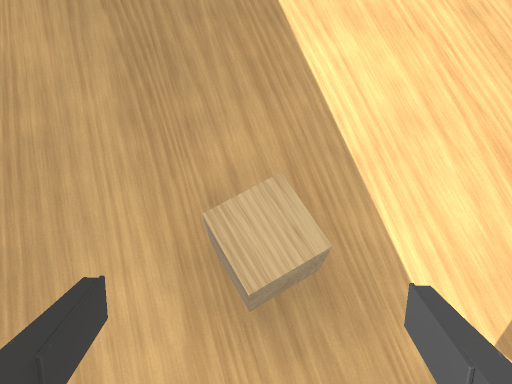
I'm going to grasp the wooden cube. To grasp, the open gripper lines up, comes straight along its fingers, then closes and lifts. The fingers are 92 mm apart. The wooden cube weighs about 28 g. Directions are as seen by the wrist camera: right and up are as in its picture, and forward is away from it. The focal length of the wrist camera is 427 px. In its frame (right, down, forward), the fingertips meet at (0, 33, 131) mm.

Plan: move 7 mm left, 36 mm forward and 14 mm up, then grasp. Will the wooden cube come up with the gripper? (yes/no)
yes

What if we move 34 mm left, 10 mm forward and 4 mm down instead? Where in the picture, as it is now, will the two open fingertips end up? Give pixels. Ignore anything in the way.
(16, 302) and (293, 309)

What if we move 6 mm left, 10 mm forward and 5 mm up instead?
(99, 273) and (378, 280)
